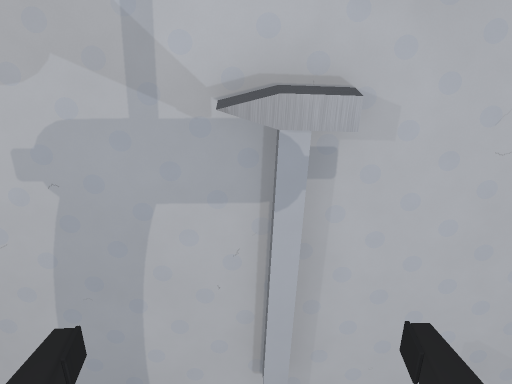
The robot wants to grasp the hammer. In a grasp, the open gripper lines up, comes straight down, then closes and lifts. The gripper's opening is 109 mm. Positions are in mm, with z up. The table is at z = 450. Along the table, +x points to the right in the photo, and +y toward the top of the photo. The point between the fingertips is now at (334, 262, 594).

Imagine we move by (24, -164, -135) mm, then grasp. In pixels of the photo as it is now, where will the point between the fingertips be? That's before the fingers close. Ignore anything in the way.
(278, 373)

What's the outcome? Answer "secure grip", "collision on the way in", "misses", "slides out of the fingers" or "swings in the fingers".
swings in the fingers

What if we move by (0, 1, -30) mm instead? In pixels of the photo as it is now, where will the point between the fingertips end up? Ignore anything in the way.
(244, 282)

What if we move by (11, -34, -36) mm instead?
(268, 336)
